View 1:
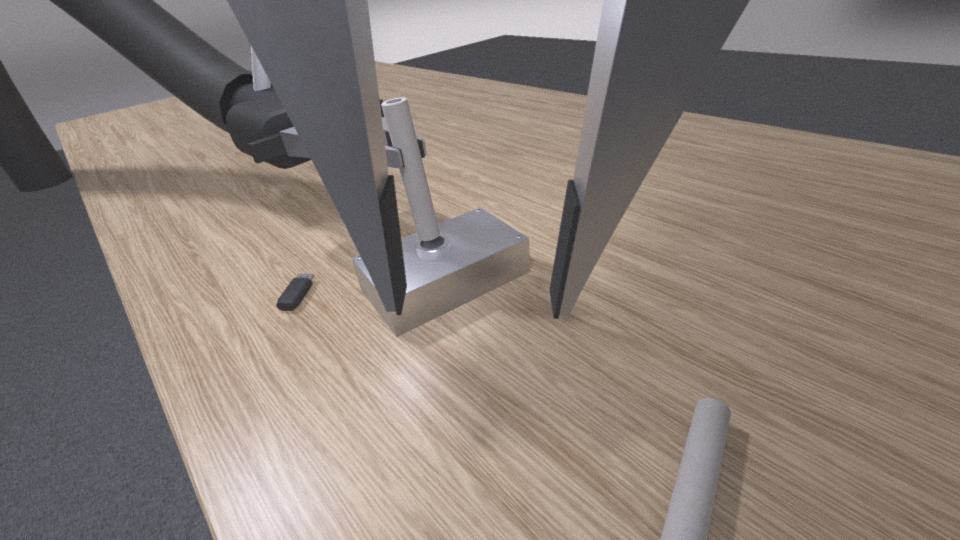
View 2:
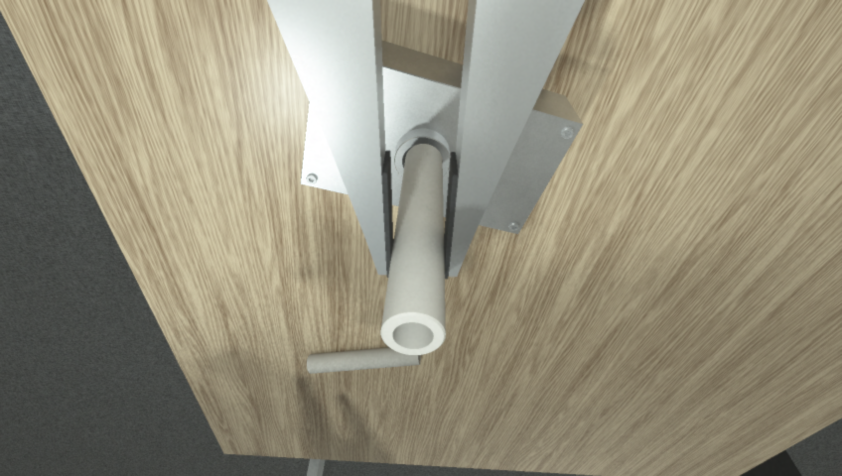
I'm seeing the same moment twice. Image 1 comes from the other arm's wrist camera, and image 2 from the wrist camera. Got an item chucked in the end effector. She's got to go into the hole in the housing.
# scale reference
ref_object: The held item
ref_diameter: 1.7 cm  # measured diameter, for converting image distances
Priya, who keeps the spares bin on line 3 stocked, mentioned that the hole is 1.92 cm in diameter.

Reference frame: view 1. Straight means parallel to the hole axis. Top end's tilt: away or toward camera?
away
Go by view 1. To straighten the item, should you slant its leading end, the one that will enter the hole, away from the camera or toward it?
away
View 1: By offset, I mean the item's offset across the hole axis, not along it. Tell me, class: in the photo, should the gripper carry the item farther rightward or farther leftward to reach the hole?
It should carry it farther rightward.
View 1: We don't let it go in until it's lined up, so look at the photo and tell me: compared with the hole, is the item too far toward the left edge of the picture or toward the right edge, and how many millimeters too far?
Toward the left edge, 1.5 mm
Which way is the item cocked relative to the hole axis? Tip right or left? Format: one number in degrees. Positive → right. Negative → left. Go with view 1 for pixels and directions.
3.6
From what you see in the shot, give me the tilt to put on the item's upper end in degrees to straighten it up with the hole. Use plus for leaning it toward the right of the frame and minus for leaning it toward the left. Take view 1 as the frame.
3.6°
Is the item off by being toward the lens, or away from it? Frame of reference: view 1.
Away from the lens, 3.1 mm.
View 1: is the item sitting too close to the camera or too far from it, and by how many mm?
too far from the camera, 3.1 mm
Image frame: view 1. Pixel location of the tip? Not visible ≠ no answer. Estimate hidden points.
(429, 235)
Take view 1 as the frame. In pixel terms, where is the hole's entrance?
(432, 242)
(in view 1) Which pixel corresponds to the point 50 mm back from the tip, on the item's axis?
(413, 174)
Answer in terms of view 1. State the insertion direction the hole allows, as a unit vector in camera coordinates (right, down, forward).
[0.09, 0.80, 0.59]
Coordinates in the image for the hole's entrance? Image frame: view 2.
(422, 162)
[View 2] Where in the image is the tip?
(423, 161)
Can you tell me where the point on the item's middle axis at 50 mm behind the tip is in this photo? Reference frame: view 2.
(419, 224)
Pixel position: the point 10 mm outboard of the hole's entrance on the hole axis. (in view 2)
(422, 173)
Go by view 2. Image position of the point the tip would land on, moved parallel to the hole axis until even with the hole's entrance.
(423, 155)
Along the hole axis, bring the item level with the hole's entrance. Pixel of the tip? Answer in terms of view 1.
(430, 240)
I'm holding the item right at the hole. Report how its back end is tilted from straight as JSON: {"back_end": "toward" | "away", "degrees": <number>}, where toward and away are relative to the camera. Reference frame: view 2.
{"back_end": "toward", "degrees": 4.2}
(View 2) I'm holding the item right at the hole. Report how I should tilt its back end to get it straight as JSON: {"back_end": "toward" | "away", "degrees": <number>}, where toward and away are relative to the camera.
{"back_end": "away", "degrees": 4.2}
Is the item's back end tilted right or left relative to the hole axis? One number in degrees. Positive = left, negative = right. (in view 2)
1.3
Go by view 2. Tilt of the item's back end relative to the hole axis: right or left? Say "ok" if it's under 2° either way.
ok
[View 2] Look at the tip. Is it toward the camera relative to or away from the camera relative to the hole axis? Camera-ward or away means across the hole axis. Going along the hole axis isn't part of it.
toward
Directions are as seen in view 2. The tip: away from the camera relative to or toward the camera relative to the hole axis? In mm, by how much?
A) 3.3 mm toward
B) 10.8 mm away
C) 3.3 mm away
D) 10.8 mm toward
A
